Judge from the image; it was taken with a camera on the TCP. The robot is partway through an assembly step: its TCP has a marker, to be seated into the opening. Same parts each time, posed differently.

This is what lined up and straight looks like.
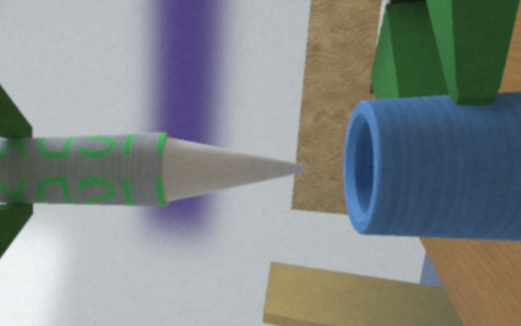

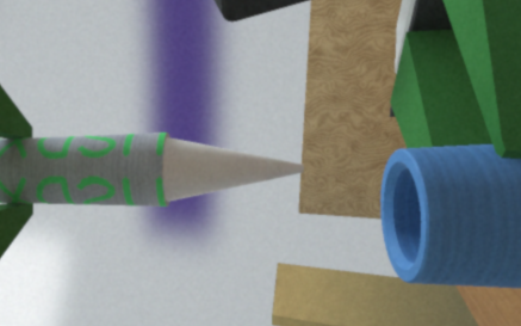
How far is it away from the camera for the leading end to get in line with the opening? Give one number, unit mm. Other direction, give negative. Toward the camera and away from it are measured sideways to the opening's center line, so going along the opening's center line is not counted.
+4.1

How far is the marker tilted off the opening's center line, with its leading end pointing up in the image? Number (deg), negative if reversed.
-1.9

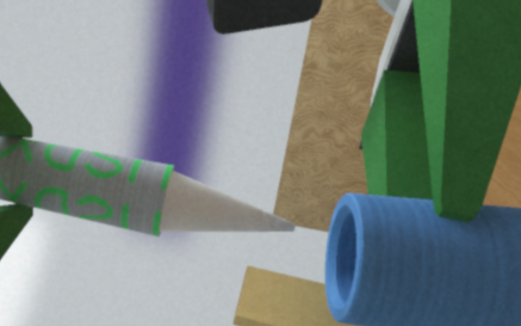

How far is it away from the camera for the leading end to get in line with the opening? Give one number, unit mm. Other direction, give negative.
-1.6

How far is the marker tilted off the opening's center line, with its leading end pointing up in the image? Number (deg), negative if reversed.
-5.8

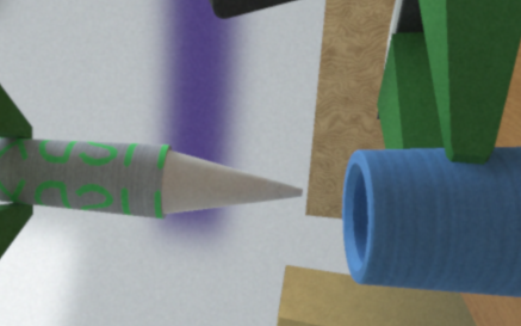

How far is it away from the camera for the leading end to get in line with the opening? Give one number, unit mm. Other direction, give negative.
+0.5

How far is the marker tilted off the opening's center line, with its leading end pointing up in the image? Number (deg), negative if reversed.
-4.3

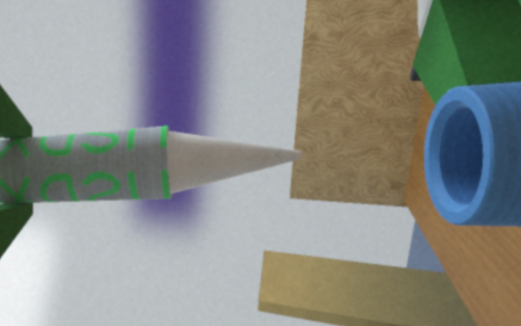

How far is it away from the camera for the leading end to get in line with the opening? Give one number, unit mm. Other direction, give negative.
-1.2

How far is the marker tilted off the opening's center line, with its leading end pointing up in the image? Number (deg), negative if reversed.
+1.6

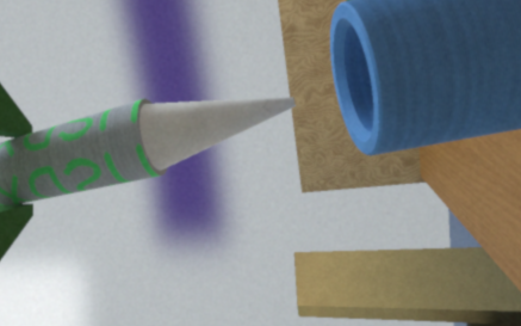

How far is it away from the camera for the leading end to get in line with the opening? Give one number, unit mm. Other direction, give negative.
-2.2

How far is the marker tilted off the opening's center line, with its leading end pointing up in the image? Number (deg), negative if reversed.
+1.3

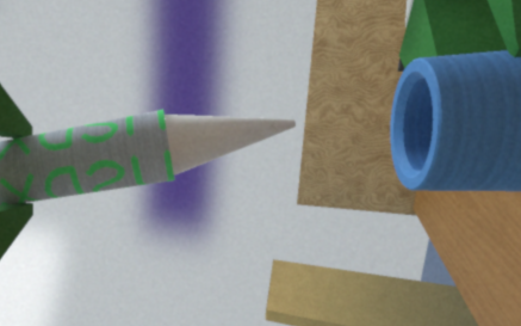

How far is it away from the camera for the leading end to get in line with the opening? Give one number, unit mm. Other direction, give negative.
-1.2

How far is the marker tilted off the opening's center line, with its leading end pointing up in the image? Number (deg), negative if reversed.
+8.2
